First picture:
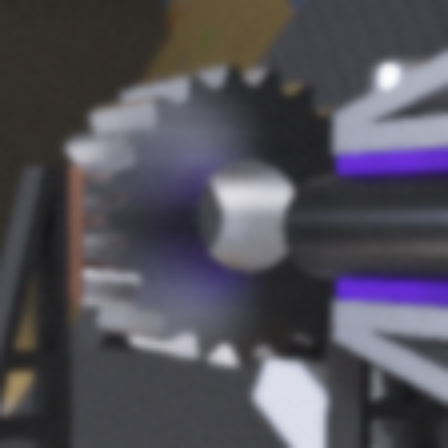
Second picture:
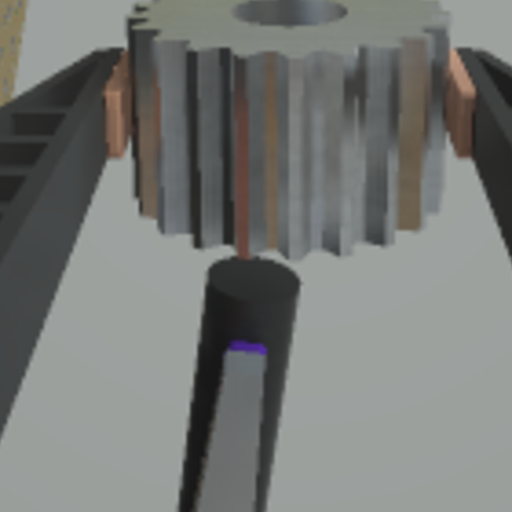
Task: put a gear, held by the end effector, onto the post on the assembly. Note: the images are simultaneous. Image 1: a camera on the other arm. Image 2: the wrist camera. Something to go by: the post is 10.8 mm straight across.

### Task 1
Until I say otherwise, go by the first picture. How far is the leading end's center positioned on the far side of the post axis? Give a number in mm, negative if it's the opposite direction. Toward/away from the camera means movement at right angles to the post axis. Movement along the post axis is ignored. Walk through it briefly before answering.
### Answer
The first picture: leading end at (248, 215), post at (323, 226)
The second picture: leading end at (288, 189), post at (254, 278)
Let g be the gap along the axis, d the offset away from the first picture's camera, and s the offset downward in the first picture
s ≈ -1.3 mm
In the first picture it looks 8.4 mm out along the axis: 0.59 g - 0.81 d - 0.01 s = 8.4
In the second picture it looks 10.1 mm out along the axis: 0.88 g - 0.01 d - 0.47 s = 10.1
Solving: g = 10.8 mm, d = -2.5 mm
So: -2.5
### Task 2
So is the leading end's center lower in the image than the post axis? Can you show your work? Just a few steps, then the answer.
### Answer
Leading end at (248, 215), post at (323, 226)
Gap along the axis ≈ 10.8 mm
Pushed straight on, it lands at (304, 214)
Its miss has a component of 12.1 px up in the image
Scale that way ≈ 9.27 px/mm
Offset = 12.1 / 9.27 = 1.3 mm
So: No
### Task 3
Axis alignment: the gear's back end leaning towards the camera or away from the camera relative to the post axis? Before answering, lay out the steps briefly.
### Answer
Leading end at (248, 215)
20 mm back along its center line: (180, 216)
If it were straight, that would be at (160, 216)
The difference has a component of 18.5 px away from the camera
At about 6.92 px/mm, that's 18.5 / 6.92 = 2.7 mm
Its back end leans asin(2.7 / 20) = 8° that way, so its leading end points towards the camera
So: Away
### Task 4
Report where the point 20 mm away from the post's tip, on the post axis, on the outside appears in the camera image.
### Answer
(224, 226)
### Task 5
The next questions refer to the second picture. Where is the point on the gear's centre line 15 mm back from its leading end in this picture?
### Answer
(288, 61)
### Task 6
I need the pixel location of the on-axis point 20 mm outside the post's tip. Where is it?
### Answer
(277, 113)
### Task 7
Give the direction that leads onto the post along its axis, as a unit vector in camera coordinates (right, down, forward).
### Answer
[-0.13, 0.95, 0.29]
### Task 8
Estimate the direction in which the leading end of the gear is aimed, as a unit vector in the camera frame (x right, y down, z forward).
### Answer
[0.00, 0.96, 0.30]
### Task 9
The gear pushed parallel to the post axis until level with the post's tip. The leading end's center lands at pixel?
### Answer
(276, 275)
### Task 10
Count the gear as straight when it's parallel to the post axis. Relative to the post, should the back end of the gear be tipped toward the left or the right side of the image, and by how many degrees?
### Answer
Toward the right side, 8 degrees
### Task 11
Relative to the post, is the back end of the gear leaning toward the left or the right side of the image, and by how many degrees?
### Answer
Toward the left side, 8 degrees
